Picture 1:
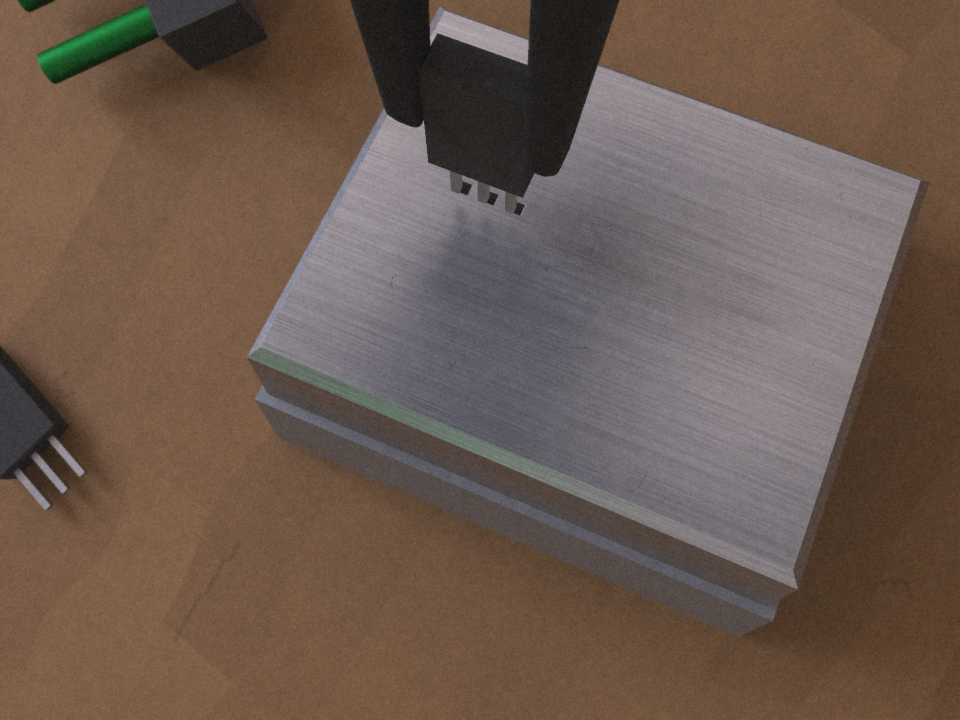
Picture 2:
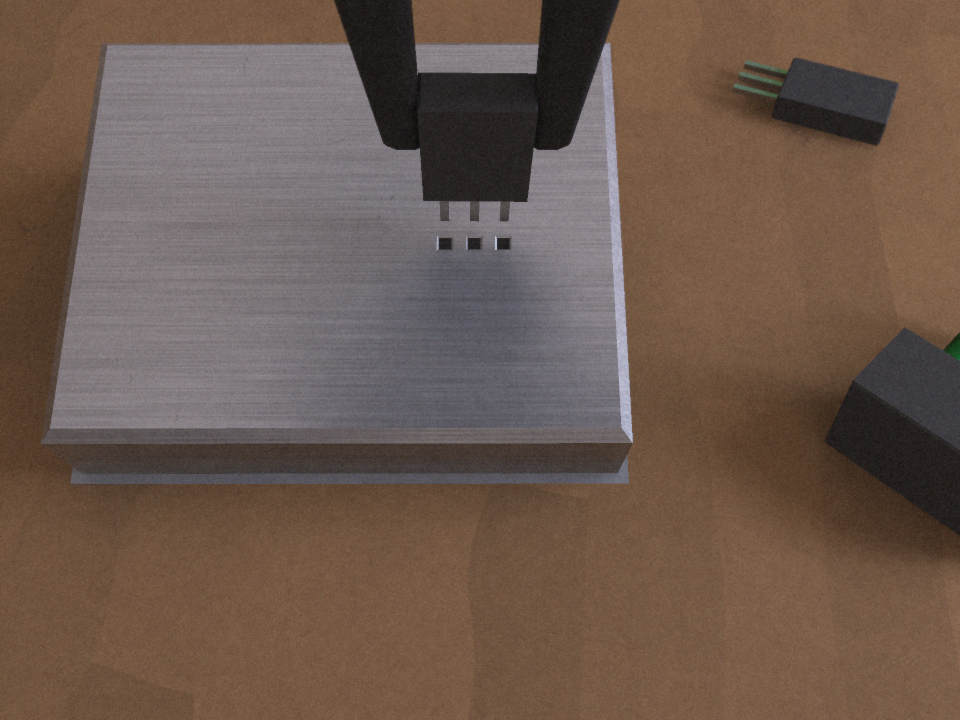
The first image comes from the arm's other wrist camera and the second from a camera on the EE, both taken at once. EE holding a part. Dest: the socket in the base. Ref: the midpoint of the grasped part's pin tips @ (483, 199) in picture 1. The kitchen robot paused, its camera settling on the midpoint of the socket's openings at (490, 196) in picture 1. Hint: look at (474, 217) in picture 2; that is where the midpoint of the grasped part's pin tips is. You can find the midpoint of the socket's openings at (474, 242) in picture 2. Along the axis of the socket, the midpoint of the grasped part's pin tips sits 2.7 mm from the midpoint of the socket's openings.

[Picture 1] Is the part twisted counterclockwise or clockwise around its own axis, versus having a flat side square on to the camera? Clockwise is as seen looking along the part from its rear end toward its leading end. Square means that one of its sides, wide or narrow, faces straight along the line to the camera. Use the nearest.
Clockwise
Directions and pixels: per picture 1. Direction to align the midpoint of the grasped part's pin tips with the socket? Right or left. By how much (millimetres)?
Right, 1 mm
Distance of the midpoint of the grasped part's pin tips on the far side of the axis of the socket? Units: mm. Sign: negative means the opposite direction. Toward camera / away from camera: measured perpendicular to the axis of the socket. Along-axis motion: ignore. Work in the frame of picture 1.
-2
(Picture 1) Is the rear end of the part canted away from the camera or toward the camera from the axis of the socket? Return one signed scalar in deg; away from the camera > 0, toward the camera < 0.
0
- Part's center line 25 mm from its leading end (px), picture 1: (481, 68)
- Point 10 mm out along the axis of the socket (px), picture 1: (491, 152)
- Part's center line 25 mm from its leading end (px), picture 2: (477, 90)
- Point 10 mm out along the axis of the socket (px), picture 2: (473, 201)
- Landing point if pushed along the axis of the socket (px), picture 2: (474, 228)
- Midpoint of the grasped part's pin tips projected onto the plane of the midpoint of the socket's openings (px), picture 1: (483, 210)
